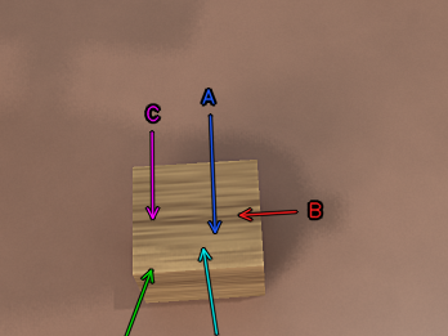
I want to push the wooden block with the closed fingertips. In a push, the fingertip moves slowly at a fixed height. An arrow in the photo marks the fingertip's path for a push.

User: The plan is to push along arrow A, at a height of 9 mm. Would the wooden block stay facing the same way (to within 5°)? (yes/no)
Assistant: no
